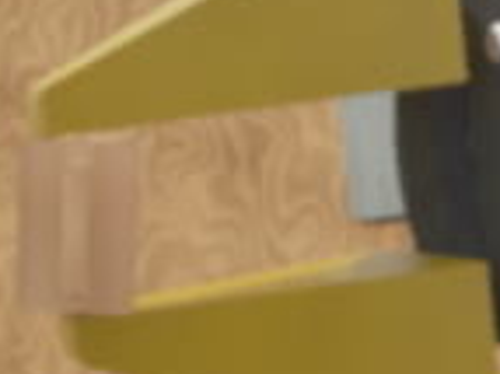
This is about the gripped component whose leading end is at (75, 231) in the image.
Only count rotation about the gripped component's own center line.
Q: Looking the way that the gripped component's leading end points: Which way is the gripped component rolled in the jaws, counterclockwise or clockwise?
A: counterclockwise
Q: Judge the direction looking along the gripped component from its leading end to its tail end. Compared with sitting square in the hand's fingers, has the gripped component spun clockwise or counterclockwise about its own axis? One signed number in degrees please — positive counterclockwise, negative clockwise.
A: -10
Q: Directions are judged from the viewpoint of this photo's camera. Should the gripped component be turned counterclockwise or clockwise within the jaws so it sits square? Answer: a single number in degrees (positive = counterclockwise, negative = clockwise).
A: 10
